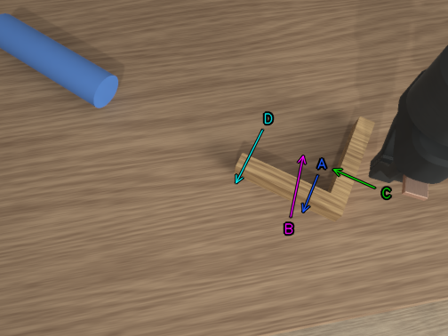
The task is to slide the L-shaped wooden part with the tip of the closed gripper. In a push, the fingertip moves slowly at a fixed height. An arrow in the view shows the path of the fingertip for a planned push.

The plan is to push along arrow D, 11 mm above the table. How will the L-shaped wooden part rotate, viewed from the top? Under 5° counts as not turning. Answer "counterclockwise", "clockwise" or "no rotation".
counterclockwise
